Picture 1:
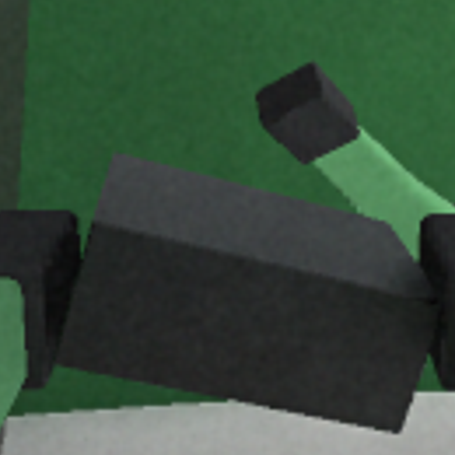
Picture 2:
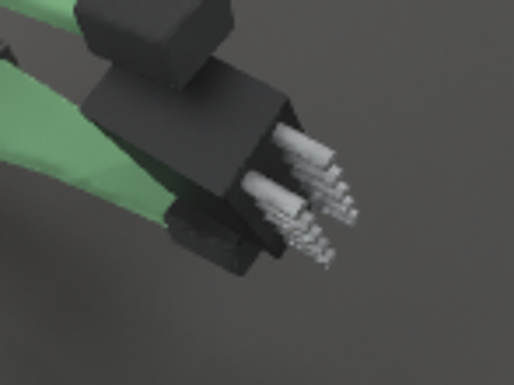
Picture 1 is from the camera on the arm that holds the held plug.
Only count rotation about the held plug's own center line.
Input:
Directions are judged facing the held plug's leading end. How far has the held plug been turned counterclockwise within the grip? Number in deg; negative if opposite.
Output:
16
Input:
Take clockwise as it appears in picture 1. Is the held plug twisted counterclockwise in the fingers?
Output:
no
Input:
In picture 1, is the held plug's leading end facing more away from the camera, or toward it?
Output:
away
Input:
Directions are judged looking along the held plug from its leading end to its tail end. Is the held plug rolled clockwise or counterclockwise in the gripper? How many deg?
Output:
counterclockwise, 16°
